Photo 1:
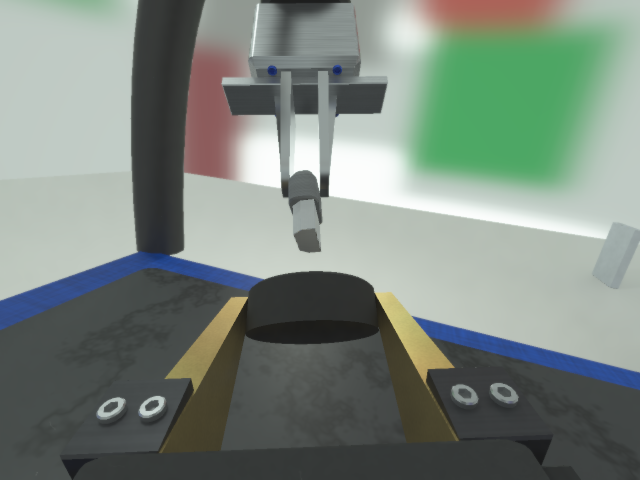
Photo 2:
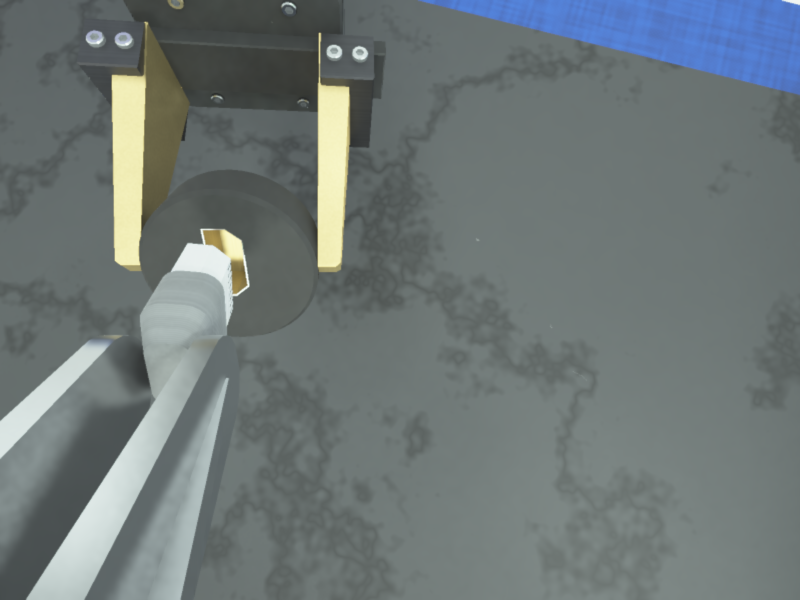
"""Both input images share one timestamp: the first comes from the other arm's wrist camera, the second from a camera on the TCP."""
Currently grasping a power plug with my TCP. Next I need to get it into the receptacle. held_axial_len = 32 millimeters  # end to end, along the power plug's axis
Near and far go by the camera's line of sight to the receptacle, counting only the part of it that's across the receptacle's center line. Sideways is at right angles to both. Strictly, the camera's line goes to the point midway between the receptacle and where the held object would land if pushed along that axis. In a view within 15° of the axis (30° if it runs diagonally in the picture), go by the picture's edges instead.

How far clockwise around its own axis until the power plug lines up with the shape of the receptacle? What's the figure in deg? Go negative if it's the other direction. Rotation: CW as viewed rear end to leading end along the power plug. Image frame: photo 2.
-6
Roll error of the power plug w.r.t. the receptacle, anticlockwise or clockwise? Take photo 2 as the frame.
Clockwise
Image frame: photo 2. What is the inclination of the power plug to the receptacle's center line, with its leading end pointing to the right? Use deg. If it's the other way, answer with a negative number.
-2
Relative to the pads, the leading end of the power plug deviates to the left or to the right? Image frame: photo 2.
Left
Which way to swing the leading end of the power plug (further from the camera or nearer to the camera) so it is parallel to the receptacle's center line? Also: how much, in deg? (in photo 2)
Further, 1°
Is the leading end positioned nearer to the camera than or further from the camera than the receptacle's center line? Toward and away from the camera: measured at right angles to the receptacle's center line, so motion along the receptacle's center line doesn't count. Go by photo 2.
Nearer
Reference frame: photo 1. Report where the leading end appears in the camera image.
(307, 242)
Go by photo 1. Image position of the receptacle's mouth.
(312, 289)
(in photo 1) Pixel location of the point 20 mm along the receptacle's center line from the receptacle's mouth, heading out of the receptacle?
(311, 246)
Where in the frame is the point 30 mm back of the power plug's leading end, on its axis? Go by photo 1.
(305, 185)
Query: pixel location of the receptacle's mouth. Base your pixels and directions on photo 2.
(227, 263)
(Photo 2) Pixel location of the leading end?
(212, 281)
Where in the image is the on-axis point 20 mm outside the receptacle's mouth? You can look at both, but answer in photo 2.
(208, 302)
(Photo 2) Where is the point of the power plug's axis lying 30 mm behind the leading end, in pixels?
(175, 366)
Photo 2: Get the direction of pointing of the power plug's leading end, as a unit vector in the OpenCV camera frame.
[-0.10, -0.58, 0.81]
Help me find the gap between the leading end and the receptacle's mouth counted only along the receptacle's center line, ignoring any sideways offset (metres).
0.0192 m
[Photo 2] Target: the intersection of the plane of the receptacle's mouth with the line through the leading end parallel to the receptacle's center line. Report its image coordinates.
(230, 246)
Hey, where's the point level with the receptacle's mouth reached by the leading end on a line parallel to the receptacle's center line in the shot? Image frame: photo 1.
(308, 285)
